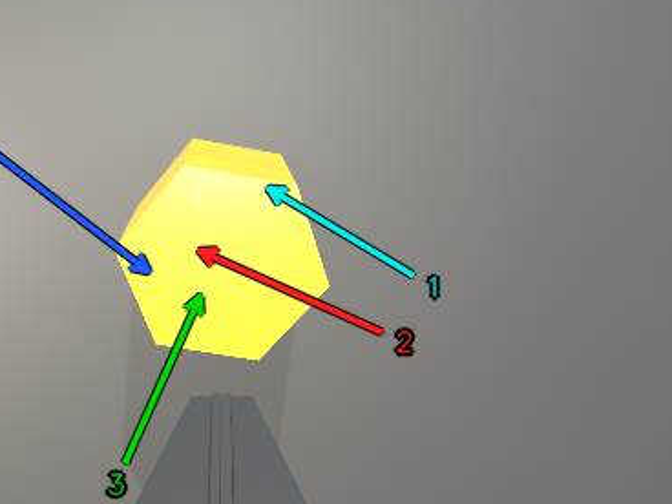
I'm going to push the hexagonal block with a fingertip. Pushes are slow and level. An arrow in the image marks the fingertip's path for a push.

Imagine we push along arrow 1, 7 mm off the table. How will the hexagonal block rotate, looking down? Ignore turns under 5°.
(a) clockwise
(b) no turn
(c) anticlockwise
c
